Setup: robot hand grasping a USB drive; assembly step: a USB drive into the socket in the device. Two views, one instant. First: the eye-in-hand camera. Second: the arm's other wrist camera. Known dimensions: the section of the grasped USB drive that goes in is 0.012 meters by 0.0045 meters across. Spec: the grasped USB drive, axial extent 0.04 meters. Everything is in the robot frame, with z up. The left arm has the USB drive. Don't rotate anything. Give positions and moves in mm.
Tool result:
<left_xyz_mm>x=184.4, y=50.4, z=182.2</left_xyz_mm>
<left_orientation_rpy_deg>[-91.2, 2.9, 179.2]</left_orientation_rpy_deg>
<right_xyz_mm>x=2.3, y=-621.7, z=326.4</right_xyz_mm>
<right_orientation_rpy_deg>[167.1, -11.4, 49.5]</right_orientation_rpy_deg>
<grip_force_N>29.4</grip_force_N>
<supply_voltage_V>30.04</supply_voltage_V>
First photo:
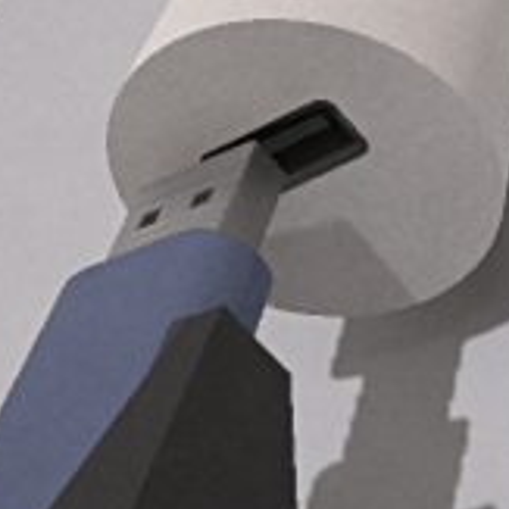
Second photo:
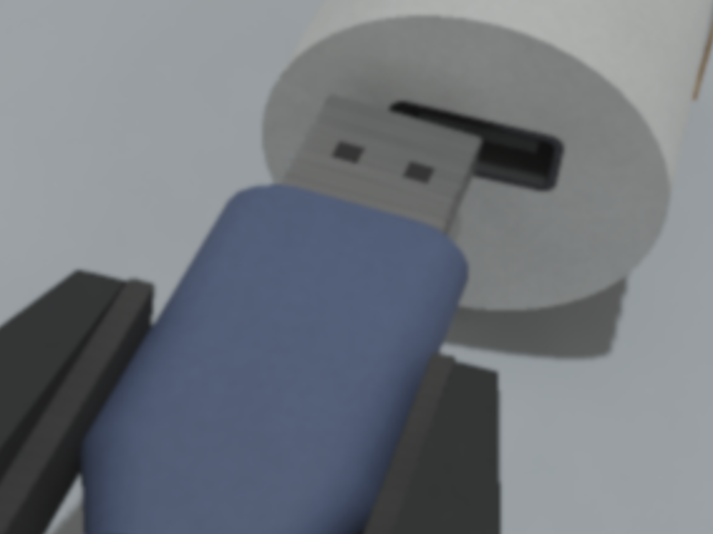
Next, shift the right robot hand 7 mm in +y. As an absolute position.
x=2.3, y=-614.7, z=326.4
